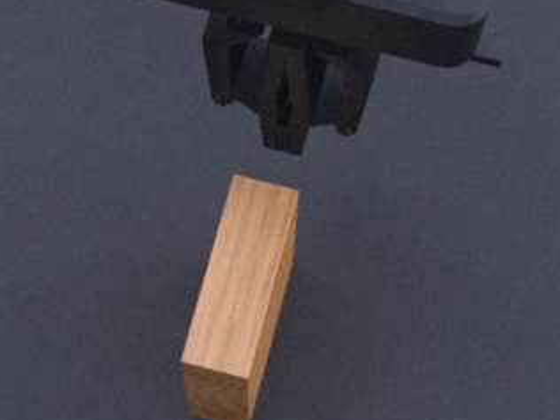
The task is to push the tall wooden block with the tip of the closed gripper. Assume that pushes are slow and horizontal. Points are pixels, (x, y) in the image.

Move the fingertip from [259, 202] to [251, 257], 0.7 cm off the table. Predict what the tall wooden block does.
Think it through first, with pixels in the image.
In the image, it goes mostly down.
The center of mass is at [241, 308]. Projected to the push's height, it's at [241, 333].
The push's line passes through the center of mass.
Pushing down, through the center of mass, slides it with almost no turn.
Answer: It slides along with almost no turn.
